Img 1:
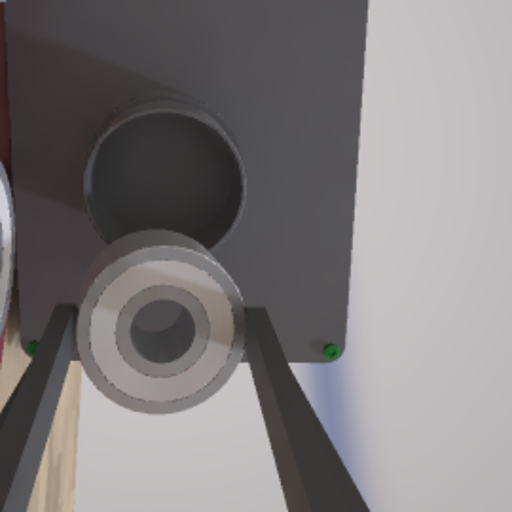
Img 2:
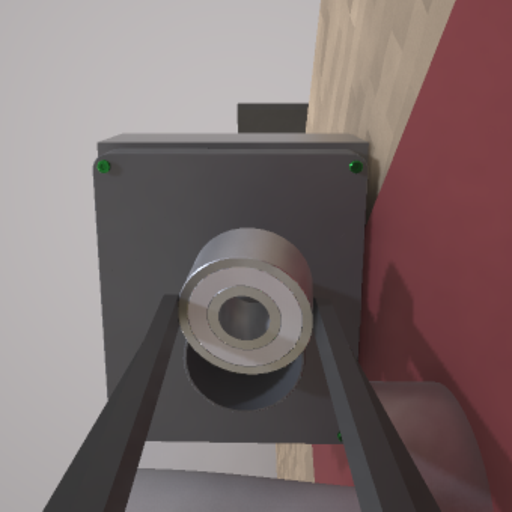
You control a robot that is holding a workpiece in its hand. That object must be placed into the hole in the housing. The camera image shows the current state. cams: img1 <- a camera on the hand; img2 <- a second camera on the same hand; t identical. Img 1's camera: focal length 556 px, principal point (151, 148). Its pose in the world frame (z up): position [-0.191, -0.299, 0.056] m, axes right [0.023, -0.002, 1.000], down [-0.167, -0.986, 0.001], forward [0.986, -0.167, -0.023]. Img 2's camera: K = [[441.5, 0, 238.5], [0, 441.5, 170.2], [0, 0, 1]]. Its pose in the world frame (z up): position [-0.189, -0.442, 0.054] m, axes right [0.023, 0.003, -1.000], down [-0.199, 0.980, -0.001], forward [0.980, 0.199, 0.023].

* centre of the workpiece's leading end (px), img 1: (154, 303)
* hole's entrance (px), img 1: (164, 189)
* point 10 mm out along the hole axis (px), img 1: (164, 199)
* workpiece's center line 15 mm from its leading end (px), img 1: (160, 323)
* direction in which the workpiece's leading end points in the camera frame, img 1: [-0.10, -0.06, 0.99]
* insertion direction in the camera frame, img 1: [0.02, -0.18, 0.98]
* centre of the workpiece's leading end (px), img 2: (251, 283)
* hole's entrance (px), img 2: (244, 359)
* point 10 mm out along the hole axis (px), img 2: (243, 376)
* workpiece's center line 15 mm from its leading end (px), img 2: (246, 307)
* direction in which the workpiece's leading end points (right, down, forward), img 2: [0.14, -0.30, 0.94]
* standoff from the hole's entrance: 4 mm
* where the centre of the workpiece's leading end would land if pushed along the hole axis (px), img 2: (251, 278)
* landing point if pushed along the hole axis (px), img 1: (154, 297)
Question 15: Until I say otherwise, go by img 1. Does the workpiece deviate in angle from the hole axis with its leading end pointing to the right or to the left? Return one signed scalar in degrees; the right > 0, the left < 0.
-6.7
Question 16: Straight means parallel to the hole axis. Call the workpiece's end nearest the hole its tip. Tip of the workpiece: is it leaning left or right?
Left.
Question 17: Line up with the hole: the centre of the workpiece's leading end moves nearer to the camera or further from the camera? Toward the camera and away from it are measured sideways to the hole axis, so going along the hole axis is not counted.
nearer
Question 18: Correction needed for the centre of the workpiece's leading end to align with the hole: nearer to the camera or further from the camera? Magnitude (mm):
nearer, 33 mm
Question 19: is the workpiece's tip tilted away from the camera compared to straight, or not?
yes
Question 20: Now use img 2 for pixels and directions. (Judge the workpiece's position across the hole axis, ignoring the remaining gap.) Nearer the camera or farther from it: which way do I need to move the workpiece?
Farther from it.
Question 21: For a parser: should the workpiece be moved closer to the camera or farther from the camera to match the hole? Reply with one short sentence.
It should be moved farther from the camera.
